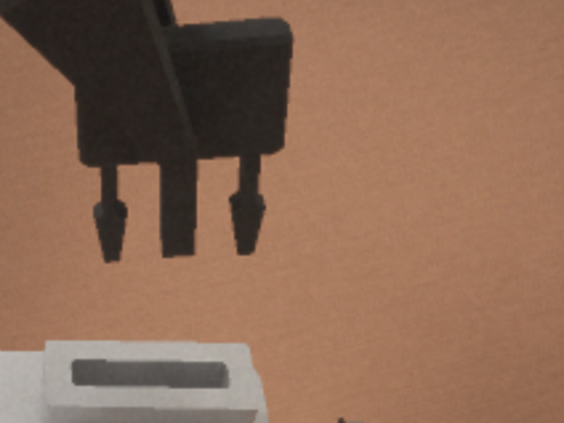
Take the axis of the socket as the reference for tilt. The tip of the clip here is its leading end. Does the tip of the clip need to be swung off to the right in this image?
No.
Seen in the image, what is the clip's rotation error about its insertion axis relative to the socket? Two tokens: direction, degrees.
clockwise 2.7
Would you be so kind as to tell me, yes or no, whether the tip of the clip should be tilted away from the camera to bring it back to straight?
Yes
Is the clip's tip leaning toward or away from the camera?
It's leaning toward the camera.
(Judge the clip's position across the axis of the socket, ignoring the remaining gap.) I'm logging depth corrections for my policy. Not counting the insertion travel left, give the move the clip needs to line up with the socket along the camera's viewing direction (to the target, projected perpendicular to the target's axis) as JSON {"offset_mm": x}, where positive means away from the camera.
{"offset_mm": -9.5}
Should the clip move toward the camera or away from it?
toward
